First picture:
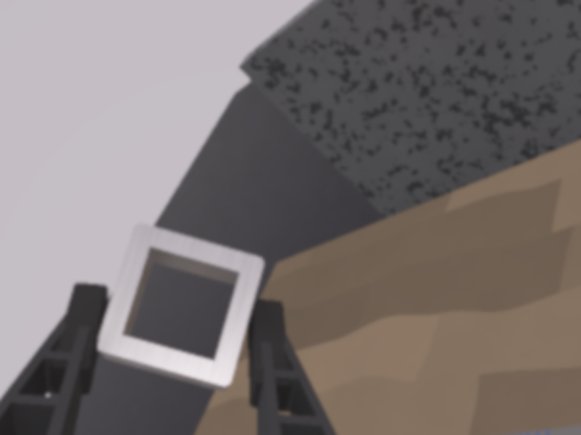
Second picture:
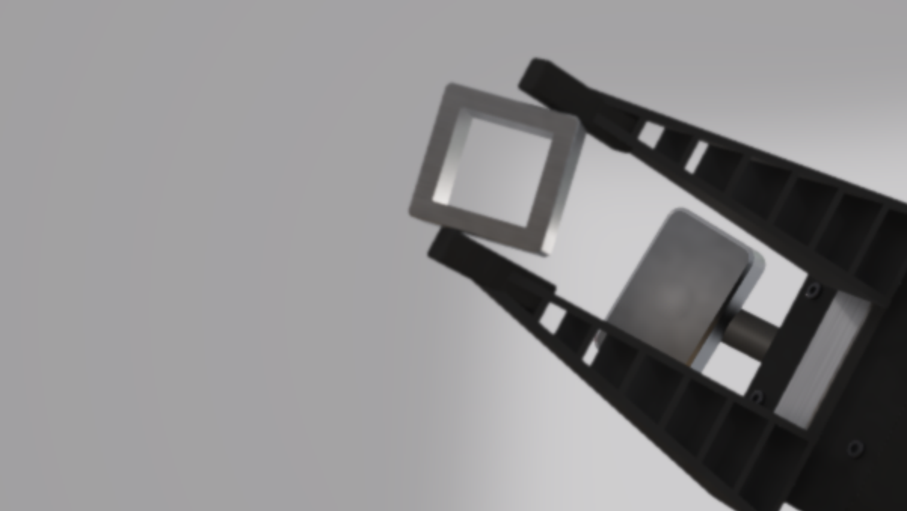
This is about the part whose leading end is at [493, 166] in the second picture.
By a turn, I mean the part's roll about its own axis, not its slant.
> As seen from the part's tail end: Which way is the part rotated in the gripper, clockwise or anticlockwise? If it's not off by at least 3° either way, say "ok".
Clockwise
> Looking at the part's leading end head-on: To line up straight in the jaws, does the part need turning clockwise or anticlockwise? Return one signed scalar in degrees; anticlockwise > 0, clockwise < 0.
-11.5
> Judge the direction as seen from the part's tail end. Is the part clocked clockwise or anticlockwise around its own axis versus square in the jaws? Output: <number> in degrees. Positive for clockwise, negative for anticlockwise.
11.5
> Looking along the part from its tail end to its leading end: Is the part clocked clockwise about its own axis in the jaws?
Yes
